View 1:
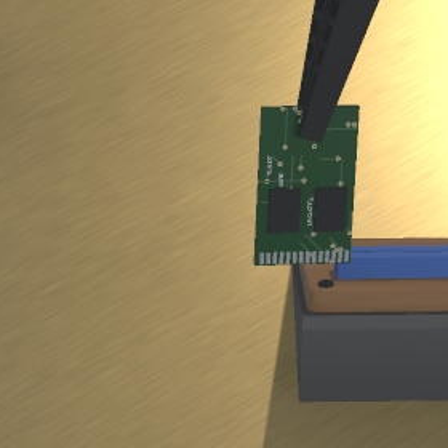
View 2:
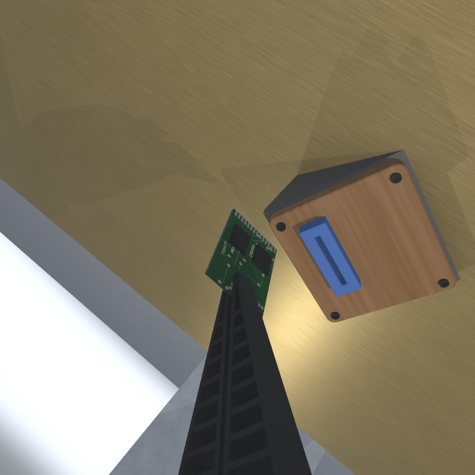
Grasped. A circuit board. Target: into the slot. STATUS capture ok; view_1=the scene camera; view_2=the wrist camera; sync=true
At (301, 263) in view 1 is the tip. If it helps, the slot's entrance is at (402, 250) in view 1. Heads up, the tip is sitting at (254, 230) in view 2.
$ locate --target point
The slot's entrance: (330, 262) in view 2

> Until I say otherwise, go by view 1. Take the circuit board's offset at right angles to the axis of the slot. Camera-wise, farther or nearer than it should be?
Nearer

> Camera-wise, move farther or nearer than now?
Farther

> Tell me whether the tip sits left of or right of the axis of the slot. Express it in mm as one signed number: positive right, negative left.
-30.2

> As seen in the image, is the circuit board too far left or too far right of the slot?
Too far left

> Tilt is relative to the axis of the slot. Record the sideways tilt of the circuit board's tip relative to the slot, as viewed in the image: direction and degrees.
Left, 3°

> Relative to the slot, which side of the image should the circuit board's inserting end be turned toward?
Right

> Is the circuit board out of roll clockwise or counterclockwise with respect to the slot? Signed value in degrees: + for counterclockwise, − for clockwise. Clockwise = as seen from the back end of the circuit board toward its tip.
13

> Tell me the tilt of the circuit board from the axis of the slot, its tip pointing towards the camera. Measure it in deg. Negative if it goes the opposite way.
-1

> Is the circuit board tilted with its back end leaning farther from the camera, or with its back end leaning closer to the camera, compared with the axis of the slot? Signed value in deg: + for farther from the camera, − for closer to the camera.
-1

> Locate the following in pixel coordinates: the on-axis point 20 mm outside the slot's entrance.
(404, 185)

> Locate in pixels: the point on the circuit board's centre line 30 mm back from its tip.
(307, 164)

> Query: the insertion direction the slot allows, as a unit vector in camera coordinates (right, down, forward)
[0.02, 0.94, 0.33]

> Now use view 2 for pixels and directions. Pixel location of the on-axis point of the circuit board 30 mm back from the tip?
(242, 269)

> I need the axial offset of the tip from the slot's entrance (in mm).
2.1 mm

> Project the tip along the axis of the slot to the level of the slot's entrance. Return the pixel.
(255, 227)

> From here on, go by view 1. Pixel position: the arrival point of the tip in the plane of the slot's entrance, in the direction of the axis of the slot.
(301, 270)
